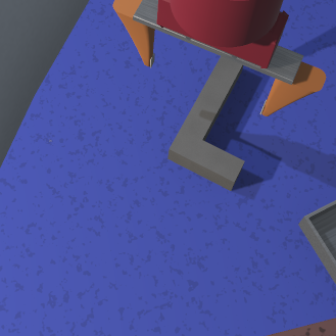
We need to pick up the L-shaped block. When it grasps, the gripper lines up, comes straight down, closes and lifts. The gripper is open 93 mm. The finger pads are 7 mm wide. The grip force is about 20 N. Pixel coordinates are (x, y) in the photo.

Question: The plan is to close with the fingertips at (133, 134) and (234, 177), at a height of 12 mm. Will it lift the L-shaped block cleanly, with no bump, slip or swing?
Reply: No.
